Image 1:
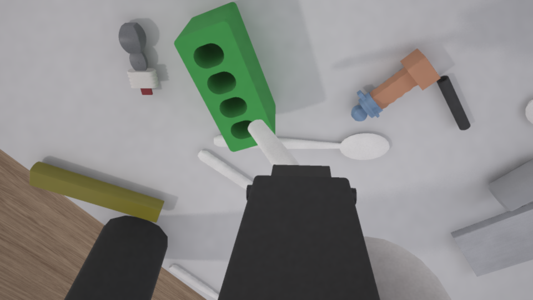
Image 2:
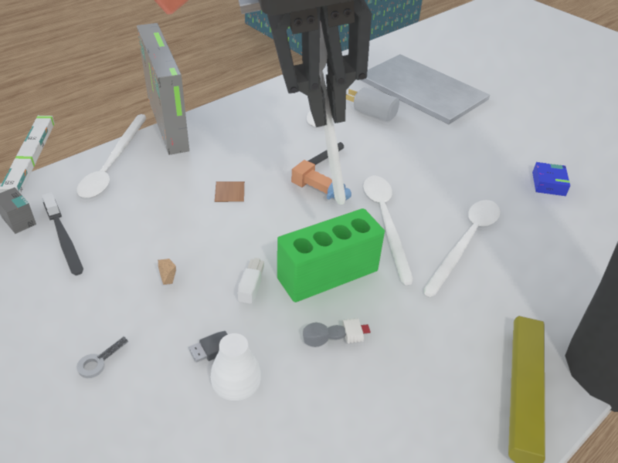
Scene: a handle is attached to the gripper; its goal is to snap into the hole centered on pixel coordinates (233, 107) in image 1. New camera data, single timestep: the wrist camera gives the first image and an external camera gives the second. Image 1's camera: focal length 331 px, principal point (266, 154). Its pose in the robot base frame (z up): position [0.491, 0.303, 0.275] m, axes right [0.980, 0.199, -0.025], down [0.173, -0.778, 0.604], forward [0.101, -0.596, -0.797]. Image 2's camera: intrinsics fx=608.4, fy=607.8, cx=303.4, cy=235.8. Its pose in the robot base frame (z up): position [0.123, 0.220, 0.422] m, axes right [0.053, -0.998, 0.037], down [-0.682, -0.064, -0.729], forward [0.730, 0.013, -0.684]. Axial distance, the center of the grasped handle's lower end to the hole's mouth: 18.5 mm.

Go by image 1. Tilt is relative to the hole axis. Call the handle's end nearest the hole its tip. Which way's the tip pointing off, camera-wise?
Away from the camera.
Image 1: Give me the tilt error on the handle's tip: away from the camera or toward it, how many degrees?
Away from the camera, 13°
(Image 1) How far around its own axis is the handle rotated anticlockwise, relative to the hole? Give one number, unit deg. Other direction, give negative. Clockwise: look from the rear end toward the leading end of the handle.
5
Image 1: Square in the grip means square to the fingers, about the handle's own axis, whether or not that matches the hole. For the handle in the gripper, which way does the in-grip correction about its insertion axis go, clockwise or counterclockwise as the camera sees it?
clockwise
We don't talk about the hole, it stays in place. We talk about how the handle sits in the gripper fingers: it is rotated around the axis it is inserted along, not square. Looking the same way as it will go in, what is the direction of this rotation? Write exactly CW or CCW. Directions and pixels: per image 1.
CCW
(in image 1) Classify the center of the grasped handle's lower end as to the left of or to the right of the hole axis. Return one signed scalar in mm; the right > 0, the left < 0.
14.2
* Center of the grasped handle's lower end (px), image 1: (254, 123)
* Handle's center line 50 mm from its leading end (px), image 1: (284, 162)
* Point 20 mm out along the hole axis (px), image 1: (229, 124)
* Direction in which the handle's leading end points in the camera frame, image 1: [-0.31, -0.44, 0.84]
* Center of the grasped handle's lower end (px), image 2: (341, 203)
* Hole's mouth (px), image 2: (342, 232)
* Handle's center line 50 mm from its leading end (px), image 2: (331, 144)
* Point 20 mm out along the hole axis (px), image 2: (344, 213)
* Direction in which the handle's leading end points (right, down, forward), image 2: [0.17, 0.89, 0.42]
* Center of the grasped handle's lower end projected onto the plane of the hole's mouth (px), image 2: (339, 220)
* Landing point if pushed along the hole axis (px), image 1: (255, 108)
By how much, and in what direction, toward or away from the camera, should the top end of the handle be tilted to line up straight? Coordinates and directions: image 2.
17° toward the camera
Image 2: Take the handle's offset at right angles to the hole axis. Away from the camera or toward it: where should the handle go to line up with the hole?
Toward it
